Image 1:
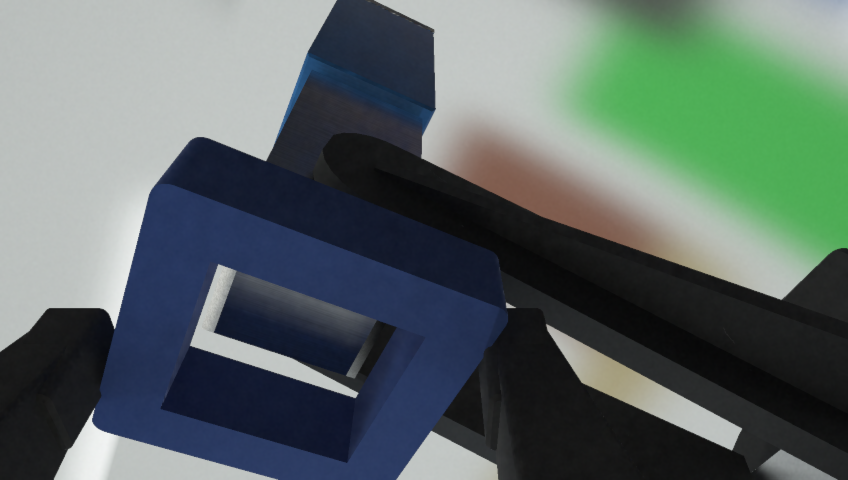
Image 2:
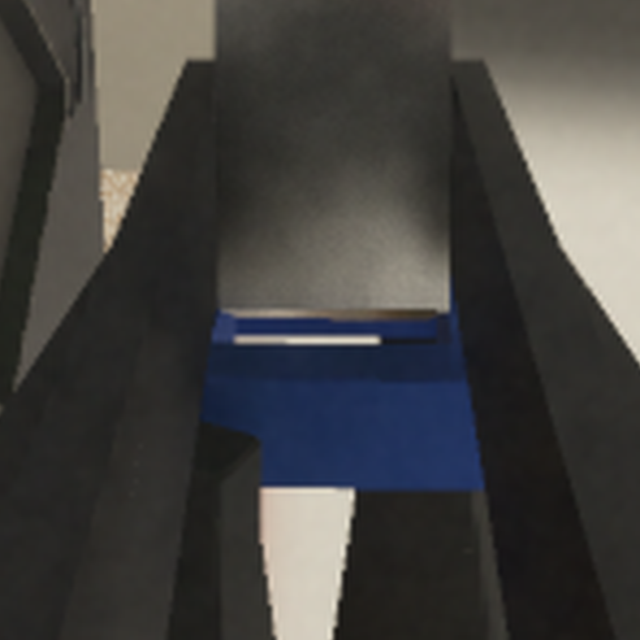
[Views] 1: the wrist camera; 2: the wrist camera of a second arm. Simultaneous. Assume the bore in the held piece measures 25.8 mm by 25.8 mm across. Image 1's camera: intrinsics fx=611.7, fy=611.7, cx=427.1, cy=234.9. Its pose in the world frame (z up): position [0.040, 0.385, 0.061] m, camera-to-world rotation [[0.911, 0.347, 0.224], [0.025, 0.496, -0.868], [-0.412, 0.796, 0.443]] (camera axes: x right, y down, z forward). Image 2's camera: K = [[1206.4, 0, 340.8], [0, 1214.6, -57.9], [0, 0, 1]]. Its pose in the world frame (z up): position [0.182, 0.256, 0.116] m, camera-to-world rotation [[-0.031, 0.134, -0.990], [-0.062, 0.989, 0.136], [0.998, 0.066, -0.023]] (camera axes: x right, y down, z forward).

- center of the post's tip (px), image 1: [303, 306]
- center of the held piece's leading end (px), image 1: [303, 312]
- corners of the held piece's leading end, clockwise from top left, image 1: [191, 130], [504, 254], [381, 441], [126, 363]
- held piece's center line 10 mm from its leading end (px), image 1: [289, 364]
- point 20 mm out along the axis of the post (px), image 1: [274, 418]
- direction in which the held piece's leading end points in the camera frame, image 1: [0.00, -0.54, 0.84]
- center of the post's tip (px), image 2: [335, 279]
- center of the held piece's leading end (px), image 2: [334, 292]
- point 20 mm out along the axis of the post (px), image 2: [335, 440]
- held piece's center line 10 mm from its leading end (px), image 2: [334, 373]
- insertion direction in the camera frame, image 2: [0.00, -0.99, -0.13]
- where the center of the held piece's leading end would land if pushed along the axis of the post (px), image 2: [334, 280]
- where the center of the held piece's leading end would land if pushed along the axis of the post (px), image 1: [305, 306]
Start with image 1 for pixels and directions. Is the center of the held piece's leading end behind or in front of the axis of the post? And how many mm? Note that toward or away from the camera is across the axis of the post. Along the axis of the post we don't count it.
0.1 mm in front
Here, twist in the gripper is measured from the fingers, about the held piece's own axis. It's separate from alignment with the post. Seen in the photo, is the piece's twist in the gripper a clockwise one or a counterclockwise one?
It's a clockwise twist.
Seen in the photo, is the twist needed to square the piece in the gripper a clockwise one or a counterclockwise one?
It's a counterclockwise twist.
